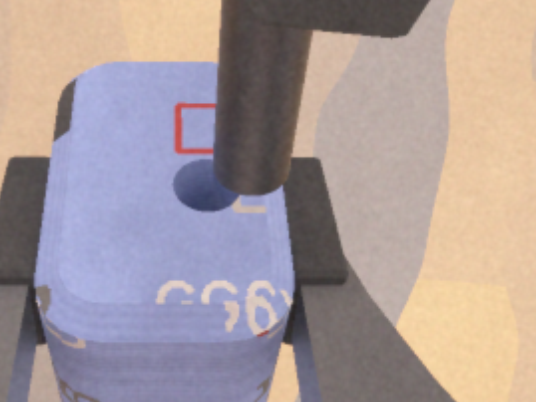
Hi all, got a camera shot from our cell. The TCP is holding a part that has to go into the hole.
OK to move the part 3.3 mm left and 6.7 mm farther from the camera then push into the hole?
Yes. It's already straight, so go ahead.

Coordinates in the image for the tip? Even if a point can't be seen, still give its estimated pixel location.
(250, 171)

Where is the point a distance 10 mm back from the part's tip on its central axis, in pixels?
(261, 66)

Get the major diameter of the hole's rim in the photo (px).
69 px

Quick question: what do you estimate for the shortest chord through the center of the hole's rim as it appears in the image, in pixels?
52 px

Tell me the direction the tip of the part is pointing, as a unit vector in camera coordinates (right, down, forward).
[-0.01, 0.64, 0.77]

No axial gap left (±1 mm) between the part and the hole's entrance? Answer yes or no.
no

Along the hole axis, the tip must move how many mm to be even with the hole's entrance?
9.9 mm

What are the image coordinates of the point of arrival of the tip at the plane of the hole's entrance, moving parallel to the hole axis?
(239, 251)

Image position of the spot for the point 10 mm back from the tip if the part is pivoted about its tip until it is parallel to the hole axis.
(264, 65)
